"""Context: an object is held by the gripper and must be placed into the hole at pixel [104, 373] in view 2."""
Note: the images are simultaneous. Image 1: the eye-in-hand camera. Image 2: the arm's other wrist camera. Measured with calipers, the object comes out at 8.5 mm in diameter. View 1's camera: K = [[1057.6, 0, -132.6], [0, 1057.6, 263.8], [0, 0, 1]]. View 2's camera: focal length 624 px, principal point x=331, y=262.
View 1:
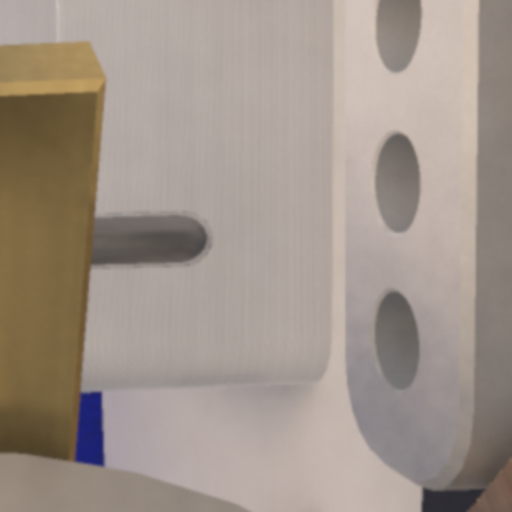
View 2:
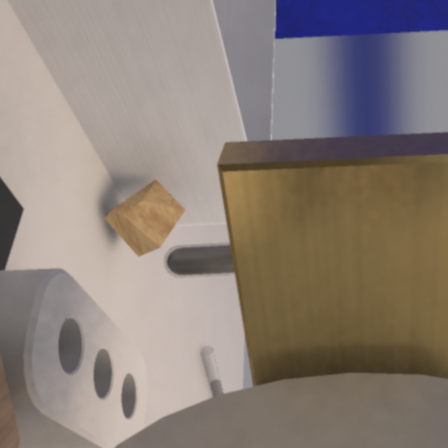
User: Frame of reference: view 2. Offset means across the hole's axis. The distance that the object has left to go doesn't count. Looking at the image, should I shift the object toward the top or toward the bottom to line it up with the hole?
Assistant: Shift it toward the bottom of the image.
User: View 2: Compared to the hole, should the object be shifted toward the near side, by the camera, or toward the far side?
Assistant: Toward the near side, 3.4 mm.
